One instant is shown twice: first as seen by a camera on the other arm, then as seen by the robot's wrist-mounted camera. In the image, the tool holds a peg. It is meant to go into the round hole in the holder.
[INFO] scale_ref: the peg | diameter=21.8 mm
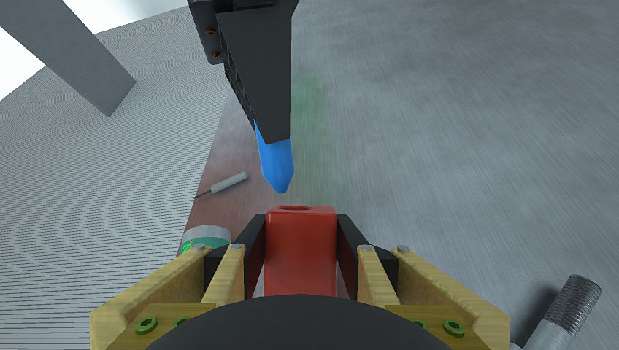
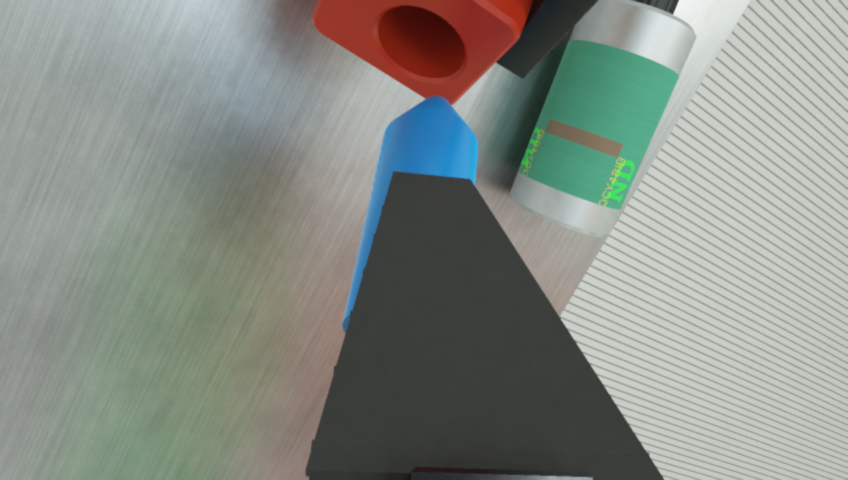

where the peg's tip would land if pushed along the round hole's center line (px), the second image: (450, 75)
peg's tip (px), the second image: (436, 106)
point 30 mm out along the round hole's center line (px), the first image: (296, 163)
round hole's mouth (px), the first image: (295, 207)
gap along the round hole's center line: 10.2 mm
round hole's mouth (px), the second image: (419, 47)
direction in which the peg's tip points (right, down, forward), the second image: [0.12, -0.83, 0.55]
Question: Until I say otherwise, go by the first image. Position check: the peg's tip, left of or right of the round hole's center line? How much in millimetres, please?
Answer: 9.8 mm left
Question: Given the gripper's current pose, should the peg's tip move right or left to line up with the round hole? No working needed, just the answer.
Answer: right
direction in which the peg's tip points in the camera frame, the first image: [0.12, 0.98, 0.17]
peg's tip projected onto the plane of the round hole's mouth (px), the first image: (281, 207)
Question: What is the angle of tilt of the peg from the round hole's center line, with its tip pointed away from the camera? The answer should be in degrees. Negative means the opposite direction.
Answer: 12.1
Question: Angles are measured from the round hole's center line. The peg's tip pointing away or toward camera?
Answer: away
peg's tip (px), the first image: (281, 192)
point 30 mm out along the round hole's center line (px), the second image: (372, 145)
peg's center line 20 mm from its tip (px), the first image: (277, 163)
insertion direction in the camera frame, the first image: [-0.02, 1.00, -0.04]
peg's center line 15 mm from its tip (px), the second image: (429, 152)
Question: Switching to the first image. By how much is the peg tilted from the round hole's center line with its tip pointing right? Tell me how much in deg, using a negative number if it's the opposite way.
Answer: 9.0
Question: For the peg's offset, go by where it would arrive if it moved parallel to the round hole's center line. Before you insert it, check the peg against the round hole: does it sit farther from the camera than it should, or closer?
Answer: Farther
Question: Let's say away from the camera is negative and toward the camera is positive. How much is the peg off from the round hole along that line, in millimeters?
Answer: -3.6 mm
